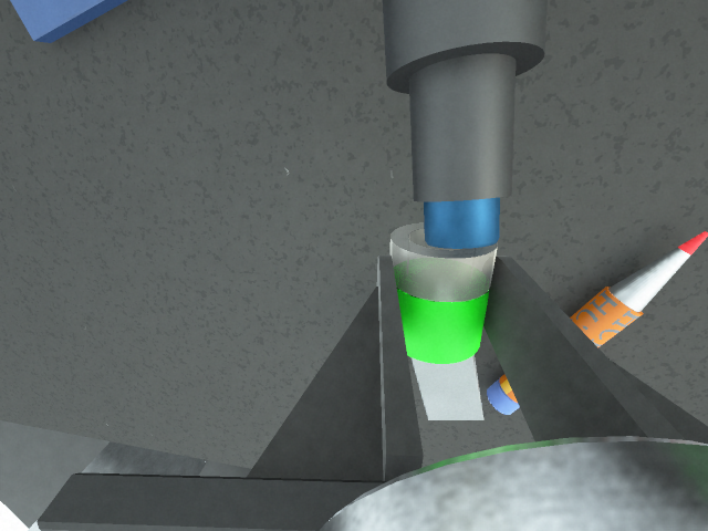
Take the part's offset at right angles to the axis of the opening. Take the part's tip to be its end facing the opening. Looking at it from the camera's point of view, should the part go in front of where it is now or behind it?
behind
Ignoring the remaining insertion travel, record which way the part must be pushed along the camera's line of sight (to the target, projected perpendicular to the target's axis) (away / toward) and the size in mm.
Away, 7 mm
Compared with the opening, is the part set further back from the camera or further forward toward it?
Further forward
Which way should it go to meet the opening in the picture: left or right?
Left
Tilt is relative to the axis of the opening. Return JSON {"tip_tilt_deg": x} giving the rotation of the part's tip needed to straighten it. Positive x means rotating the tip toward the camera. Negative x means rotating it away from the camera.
{"tip_tilt_deg": -9}
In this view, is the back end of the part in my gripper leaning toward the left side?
Yes
